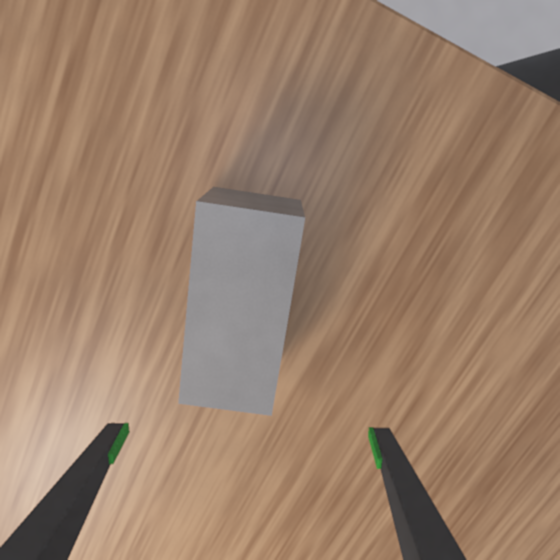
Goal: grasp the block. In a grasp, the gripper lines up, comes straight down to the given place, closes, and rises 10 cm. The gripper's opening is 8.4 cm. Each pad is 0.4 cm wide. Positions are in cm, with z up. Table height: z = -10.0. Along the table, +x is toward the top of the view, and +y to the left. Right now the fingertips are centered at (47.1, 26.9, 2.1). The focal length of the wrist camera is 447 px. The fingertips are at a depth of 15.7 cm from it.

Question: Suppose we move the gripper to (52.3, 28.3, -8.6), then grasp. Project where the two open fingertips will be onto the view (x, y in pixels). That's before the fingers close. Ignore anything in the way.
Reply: (157, 219) and (312, 221)

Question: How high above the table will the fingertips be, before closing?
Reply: 1.4 cm

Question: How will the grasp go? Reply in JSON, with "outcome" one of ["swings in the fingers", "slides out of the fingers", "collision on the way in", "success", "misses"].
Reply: {"outcome": "success"}

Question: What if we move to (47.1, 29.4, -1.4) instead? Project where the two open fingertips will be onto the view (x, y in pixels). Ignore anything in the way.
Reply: (97, 375) and (294, 378)

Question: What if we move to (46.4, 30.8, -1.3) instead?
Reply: (67, 389) and (263, 392)

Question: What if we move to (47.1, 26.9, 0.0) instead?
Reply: (146, 393) and (358, 397)

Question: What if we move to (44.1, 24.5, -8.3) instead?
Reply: (232, 356) and (374, 359)

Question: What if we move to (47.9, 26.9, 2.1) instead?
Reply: (127, 407) and (369, 411)

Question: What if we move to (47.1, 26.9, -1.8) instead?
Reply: (158, 370) and (351, 373)

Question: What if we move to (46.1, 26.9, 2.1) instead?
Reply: (133, 449) and (366, 453)
